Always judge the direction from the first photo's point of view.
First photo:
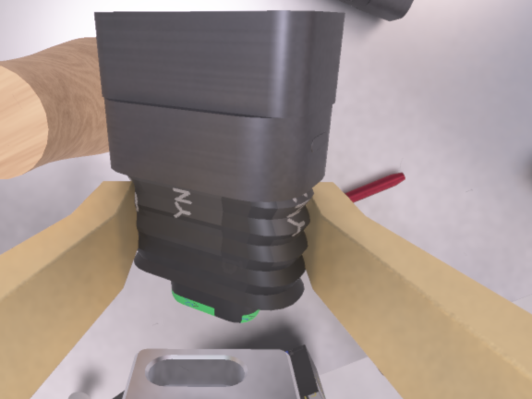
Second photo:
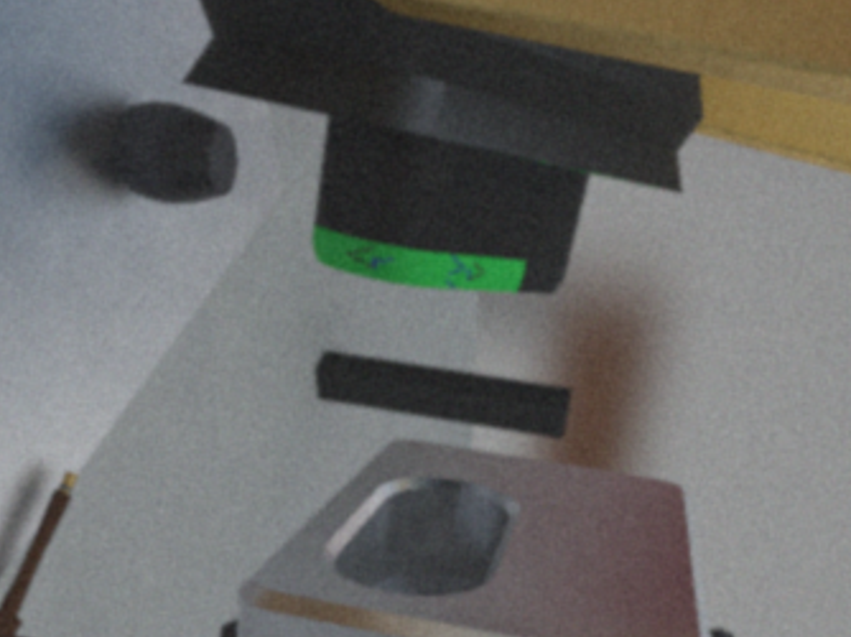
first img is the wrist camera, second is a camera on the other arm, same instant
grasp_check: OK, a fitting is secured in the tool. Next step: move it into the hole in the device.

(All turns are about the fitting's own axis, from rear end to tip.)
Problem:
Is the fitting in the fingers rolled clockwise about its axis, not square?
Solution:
Yes
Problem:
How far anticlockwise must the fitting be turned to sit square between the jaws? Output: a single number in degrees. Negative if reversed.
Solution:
31
